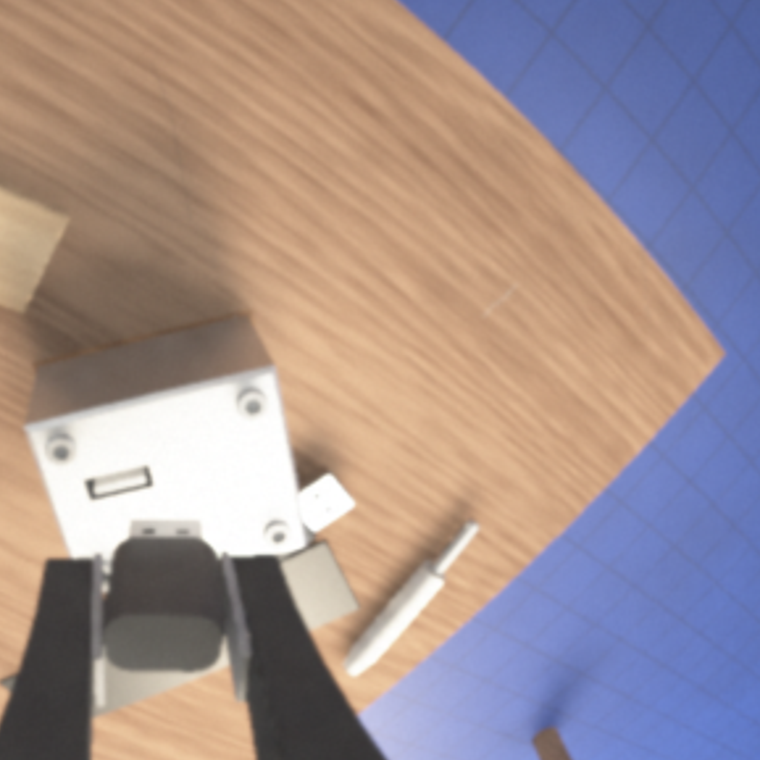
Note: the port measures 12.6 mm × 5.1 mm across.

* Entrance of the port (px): (119, 483)
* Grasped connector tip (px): (165, 530)
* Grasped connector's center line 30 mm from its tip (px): (163, 622)
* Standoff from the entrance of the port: 17.6 mm
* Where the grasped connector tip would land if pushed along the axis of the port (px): (160, 478)
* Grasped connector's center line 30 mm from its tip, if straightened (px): (178, 649)
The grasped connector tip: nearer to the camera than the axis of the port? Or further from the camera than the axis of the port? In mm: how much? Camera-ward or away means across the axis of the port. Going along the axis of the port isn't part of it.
Nearer, 0.4 mm
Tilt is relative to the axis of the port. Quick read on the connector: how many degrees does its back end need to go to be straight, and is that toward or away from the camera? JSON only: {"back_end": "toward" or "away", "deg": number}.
{"back_end": "away", "deg": 9}
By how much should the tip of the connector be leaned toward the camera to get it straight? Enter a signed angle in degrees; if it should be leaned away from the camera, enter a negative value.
9°
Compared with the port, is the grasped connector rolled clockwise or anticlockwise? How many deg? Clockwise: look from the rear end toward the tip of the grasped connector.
Clockwise, 14 deg
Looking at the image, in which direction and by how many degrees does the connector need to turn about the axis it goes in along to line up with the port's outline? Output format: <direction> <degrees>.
counterclockwise 14
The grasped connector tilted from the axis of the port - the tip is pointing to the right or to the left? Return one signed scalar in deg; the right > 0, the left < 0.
3
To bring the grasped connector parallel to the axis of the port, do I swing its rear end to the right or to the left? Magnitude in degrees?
Right, 3 deg
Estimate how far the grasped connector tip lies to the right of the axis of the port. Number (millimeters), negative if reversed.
7.5
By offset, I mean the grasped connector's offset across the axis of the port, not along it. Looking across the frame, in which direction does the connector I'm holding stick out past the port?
To the right.
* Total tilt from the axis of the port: 9 deg
